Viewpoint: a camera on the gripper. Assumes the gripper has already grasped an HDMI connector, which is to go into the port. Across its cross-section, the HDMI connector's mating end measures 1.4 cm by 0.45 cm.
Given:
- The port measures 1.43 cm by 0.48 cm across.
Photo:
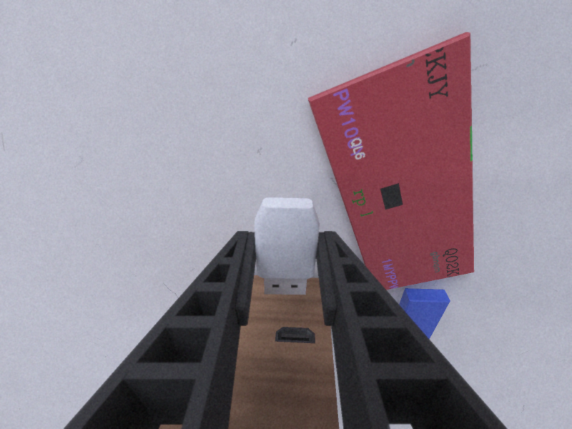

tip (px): (284, 289)
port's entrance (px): (295, 334)
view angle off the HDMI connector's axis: 42°
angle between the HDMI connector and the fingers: 94°
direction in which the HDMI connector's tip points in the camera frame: [-0.03, 0.85, 0.53]
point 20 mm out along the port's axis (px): (296, 304)
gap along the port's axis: 27 mm
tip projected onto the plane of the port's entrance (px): (285, 332)

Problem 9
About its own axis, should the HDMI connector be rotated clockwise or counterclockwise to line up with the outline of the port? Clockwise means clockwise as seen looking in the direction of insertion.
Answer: clockwise

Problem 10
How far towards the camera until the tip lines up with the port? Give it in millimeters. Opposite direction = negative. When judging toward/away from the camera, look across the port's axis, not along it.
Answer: 1

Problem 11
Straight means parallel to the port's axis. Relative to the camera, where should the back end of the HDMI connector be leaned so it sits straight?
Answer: Toward the camera

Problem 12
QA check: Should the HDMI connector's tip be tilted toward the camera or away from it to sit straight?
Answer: The tip should be tilted 4° away from the camera.
